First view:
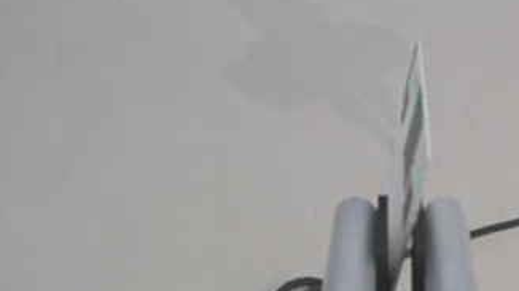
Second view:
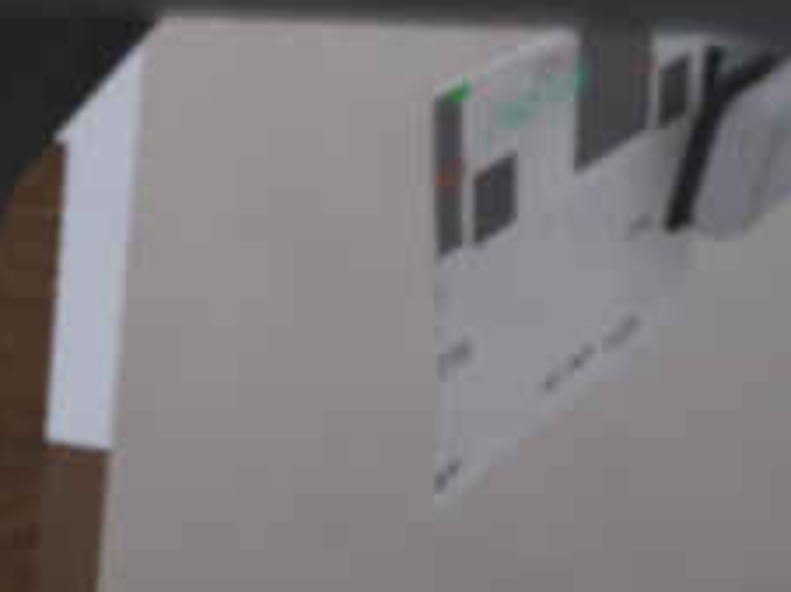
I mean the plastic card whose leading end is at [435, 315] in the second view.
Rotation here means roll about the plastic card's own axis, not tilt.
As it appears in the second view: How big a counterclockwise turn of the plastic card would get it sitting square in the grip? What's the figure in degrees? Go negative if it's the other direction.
-13

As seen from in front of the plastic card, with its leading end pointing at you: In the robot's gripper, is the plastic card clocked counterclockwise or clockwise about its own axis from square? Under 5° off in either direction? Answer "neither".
counterclockwise

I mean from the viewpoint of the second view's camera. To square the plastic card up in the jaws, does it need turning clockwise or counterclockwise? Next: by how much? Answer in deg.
13° clockwise
